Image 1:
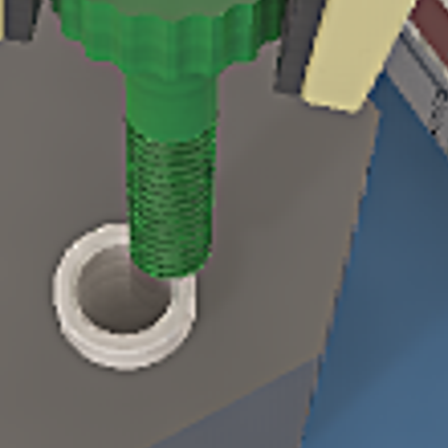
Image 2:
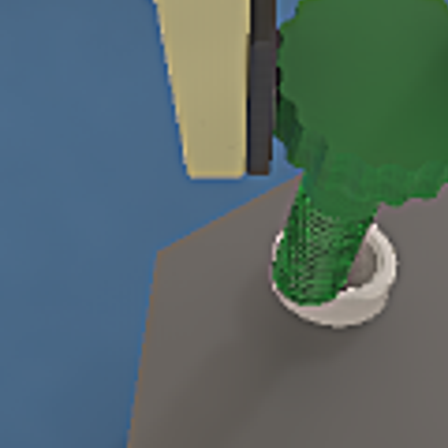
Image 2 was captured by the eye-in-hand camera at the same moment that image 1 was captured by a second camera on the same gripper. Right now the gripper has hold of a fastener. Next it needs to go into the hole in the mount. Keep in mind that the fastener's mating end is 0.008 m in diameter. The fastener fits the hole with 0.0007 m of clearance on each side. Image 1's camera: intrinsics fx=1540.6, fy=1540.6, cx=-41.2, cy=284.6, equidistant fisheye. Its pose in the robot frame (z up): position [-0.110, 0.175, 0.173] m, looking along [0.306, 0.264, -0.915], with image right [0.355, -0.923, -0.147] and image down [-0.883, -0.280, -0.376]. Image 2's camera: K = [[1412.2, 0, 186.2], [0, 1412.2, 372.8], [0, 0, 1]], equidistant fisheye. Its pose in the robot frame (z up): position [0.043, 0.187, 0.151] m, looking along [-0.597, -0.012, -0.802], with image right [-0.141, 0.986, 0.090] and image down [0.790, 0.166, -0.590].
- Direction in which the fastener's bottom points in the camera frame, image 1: [0.10, 0.59, 0.80]
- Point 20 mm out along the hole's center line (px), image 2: (371, 120)
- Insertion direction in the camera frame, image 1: [0.15, 0.38, 0.91]
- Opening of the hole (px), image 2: (336, 254)
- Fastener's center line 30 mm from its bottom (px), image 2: (367, 125)
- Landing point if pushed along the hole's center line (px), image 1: (169, 253)
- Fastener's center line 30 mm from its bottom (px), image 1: (171, 18)

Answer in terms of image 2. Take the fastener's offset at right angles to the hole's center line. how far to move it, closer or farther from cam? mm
farther, 5 mm
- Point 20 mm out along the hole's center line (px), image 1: (112, 195)

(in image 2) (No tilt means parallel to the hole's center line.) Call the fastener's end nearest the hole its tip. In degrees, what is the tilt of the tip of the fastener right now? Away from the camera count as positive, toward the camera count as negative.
+14°

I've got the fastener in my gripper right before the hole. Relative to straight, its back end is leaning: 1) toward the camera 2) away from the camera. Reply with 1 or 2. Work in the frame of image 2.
1
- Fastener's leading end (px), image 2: (307, 274)
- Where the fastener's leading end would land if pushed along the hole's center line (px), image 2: (305, 280)

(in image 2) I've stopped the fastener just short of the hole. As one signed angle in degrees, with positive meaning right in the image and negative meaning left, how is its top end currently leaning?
4°

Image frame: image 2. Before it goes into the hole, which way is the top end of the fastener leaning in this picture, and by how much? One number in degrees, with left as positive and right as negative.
-4°
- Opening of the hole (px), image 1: (124, 286)
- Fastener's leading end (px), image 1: (169, 248)

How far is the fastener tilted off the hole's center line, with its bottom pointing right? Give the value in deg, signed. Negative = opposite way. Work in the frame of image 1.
-3

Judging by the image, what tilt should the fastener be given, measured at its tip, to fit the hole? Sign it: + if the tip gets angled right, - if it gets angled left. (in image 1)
3°
